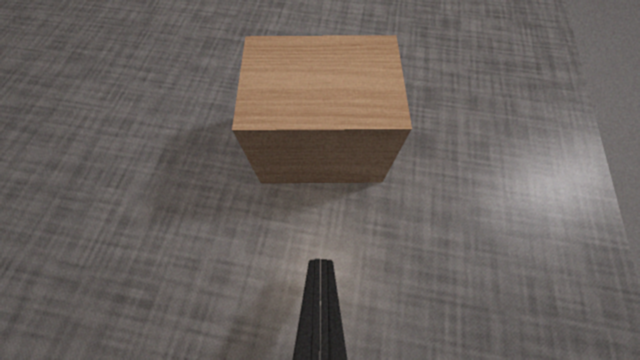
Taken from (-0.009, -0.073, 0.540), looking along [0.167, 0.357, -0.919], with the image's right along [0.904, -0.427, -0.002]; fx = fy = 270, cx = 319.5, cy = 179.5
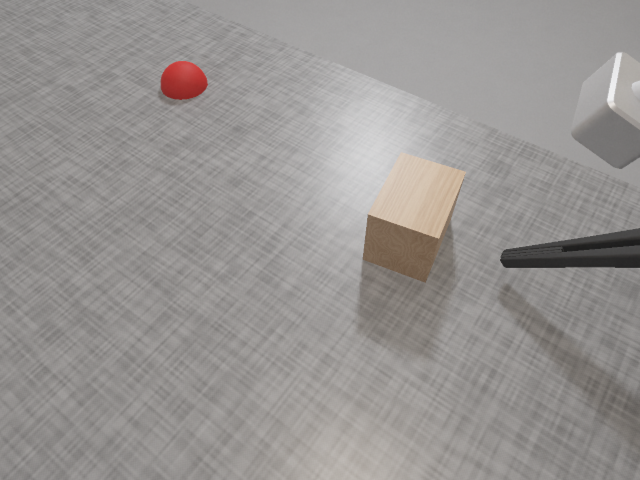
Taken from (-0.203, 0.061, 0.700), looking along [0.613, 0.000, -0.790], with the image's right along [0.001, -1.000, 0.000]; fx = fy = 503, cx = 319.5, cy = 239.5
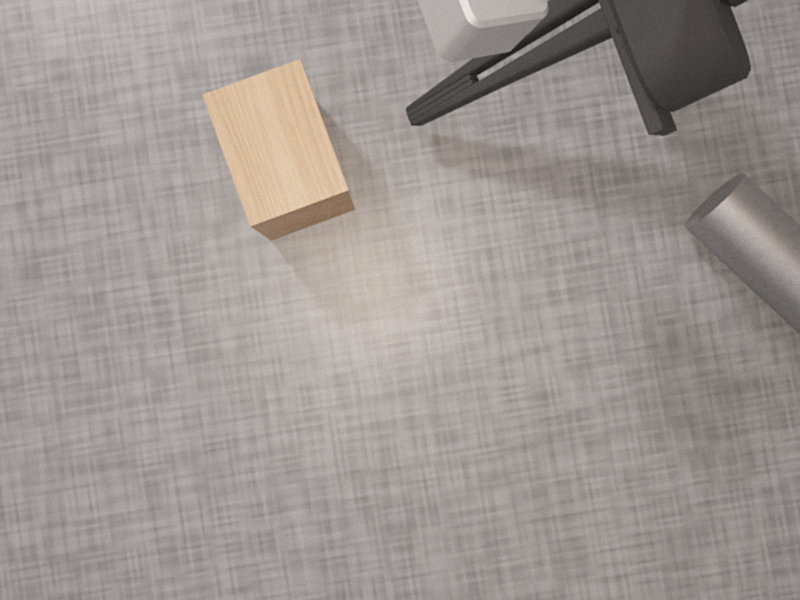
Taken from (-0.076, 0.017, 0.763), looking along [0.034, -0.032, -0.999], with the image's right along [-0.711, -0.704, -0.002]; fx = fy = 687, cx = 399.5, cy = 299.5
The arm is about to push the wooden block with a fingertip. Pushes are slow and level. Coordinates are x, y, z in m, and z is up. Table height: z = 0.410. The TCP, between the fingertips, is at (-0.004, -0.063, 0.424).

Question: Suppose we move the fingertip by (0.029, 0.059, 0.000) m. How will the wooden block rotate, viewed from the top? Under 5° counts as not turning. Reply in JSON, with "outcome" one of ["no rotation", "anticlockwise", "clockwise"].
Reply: {"outcome": "no rotation"}

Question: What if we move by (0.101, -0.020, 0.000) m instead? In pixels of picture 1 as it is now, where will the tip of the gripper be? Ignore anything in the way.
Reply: (544, 207)

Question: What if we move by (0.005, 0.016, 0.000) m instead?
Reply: (315, 226)

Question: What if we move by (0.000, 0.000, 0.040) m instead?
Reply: (320, 250)

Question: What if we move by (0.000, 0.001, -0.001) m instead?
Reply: (320, 264)
